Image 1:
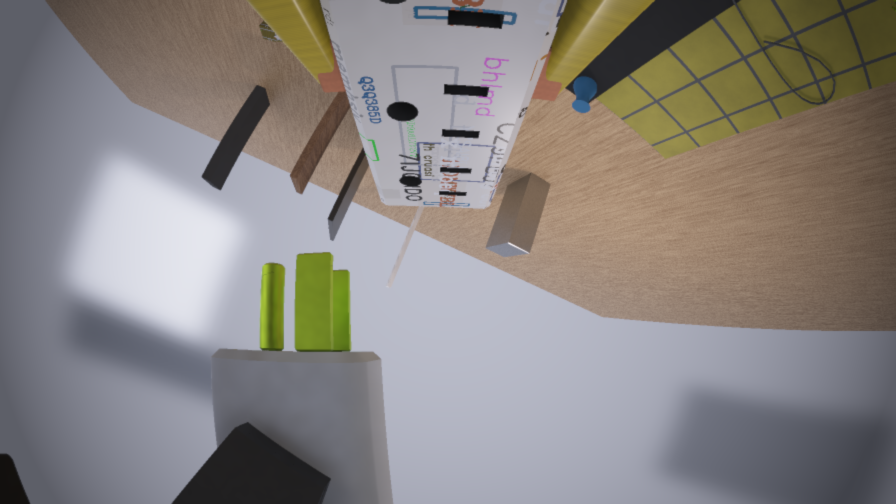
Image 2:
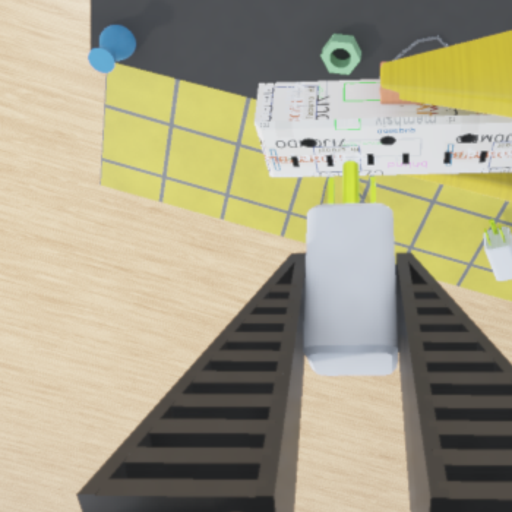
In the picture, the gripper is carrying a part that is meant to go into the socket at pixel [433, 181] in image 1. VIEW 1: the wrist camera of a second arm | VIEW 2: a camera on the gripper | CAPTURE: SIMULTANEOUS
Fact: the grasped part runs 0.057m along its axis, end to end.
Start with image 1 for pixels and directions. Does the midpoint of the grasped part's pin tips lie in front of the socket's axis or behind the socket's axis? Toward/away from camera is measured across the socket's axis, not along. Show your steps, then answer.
Image 1: leading end at (300, 263), socket at (433, 181)
Image 2: leading end at (351, 173), socket at (311, 152)
Let g be the gap along the axis, d the offset away from image 1's camera, and s the offset to the right in image 1
s ≈ -27.3 mm
In image 1 it looks 15.9 mm out along the axis: 0.89 g + 0.46 d + 0.08 s = 15.9
In image 2 it looks 12.6 mm across the axis (right is positive): -1.0 d - 0.05 s = 12.6
Solving: g = 26.1 mm, d = -11.2 mm
=> in front
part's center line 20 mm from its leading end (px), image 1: (300, 370)
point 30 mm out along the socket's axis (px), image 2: (306, 225)
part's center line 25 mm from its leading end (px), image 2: (351, 250)
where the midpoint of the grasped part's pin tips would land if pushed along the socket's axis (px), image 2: (352, 106)
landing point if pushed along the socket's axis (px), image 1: (321, 146)
